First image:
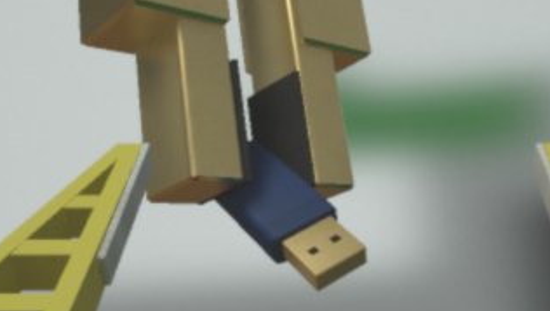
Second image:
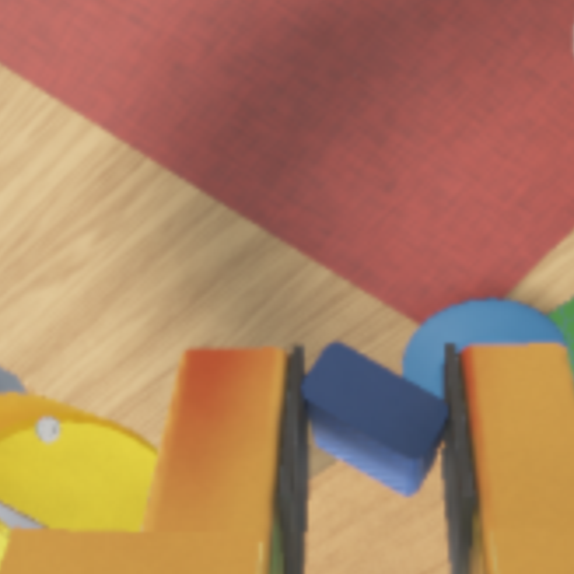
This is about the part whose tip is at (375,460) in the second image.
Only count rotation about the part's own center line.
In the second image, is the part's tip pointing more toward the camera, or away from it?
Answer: Away
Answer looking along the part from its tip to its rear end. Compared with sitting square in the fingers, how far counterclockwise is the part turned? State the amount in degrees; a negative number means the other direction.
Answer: 31
